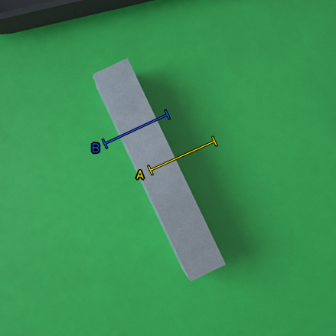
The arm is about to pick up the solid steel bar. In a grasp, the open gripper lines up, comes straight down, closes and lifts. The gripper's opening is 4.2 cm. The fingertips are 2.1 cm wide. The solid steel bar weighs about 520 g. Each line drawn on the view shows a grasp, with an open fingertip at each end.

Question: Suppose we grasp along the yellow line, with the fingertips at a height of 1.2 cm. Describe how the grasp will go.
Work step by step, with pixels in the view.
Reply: Open fingertips: (150, 170) and (214, 141)
Way in: a finger hits the solid steel bar at (159, 185).
Answer: A finger hits the solid steel bar on the way in.
